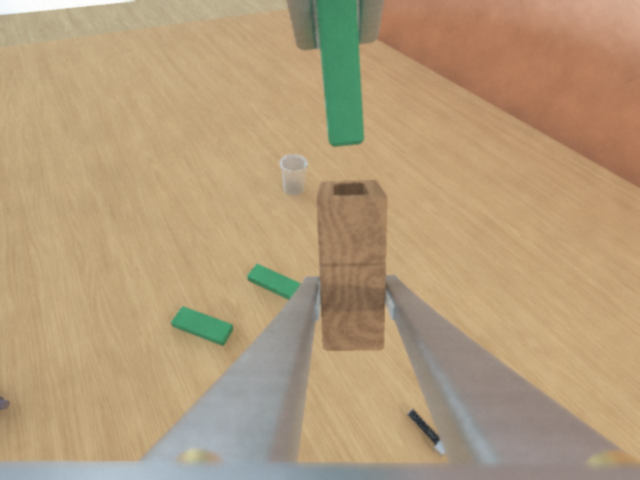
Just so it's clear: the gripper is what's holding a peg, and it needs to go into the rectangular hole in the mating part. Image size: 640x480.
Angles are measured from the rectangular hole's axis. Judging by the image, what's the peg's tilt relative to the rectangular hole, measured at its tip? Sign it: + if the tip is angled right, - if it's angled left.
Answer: 3°
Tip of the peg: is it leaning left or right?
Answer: Right.
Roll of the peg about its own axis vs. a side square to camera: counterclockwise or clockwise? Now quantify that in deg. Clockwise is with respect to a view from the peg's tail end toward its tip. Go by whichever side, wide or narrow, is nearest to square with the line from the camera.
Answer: Counterclockwise, 3°
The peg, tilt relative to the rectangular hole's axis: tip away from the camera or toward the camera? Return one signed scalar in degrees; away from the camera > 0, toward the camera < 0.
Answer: 0
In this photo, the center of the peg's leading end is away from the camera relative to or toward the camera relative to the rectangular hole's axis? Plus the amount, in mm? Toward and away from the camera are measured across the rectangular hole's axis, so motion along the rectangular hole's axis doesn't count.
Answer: Toward, 3.4 mm
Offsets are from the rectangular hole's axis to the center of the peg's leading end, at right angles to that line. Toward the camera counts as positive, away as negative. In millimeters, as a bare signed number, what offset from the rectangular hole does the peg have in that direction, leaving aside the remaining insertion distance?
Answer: 3.4
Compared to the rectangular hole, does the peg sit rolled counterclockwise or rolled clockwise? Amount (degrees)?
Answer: Counterclockwise, 2°
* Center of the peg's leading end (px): (345, 143)
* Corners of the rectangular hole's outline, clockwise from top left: (333, 183), (363, 182), (369, 194), (333, 195)
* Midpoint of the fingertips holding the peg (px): (336, 42)
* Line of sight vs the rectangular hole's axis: 79°
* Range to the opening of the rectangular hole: 12.8 cm
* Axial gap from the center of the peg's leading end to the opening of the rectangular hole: 15.4 mm
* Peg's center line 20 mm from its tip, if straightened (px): (344, 76)
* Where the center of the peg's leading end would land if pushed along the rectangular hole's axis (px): (345, 190)
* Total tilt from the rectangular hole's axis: 3°
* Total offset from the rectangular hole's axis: 3.6 mm
